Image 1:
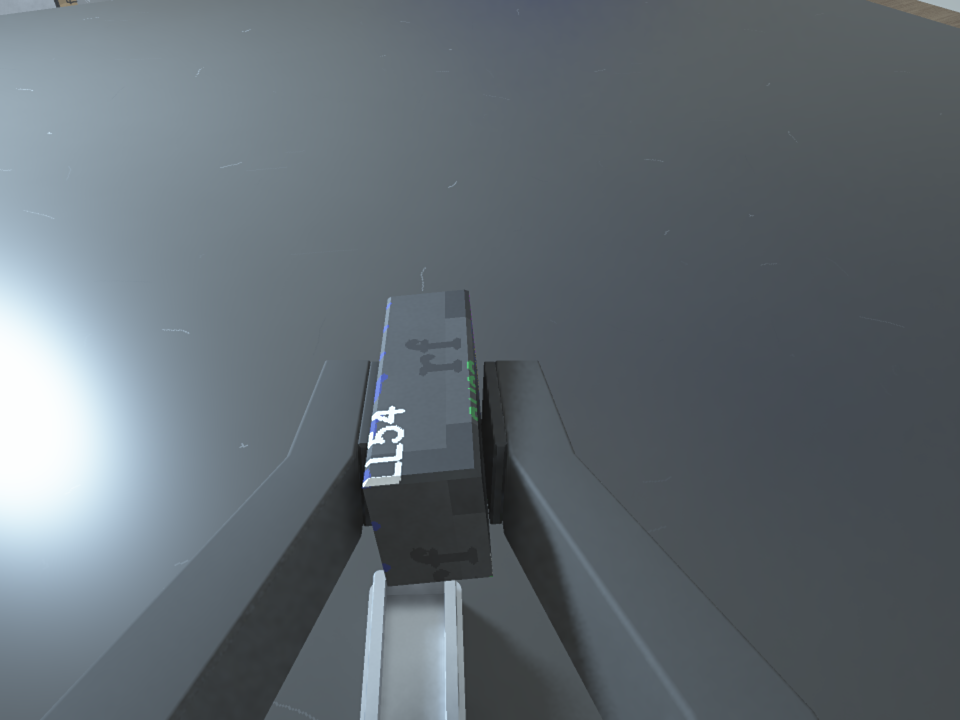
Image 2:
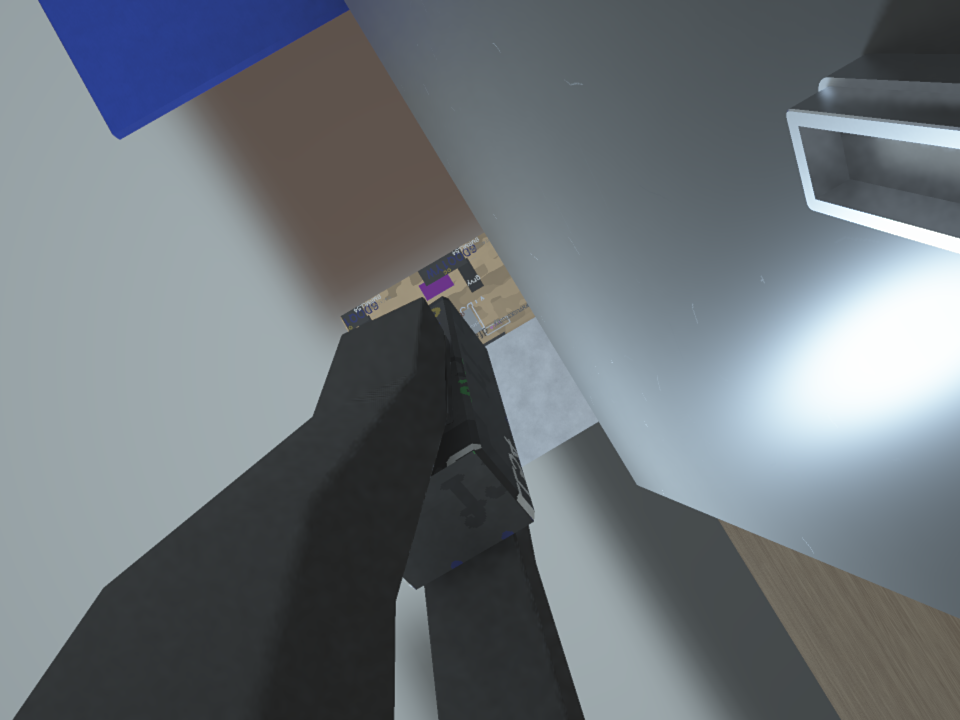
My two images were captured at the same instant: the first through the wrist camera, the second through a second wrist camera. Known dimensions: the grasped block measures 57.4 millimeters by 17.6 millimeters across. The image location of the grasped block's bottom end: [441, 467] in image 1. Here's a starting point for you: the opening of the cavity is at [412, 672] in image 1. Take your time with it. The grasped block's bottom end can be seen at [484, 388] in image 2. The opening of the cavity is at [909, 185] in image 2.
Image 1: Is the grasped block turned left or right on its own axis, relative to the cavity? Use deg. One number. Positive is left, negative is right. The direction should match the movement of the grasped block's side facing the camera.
0
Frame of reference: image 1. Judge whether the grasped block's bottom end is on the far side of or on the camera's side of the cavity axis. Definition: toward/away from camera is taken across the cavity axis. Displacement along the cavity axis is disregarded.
Far side
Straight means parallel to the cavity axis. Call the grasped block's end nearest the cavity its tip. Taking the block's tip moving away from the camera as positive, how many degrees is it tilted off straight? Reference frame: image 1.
-9°
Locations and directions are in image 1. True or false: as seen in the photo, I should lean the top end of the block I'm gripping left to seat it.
False
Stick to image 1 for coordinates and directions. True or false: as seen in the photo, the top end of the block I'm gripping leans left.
True
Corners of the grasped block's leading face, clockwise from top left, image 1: [407, 388], [474, 382], [487, 576], [394, 585]
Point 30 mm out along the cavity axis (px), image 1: [410, 624]
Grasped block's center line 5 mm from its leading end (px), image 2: [463, 401]
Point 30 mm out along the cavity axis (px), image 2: [778, 263]
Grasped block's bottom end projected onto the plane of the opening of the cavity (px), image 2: [891, 148]
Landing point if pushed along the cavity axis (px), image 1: [438, 660]
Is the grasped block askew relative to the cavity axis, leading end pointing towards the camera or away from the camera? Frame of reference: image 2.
Towards
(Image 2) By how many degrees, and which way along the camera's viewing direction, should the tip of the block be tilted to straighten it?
12° away from the camera
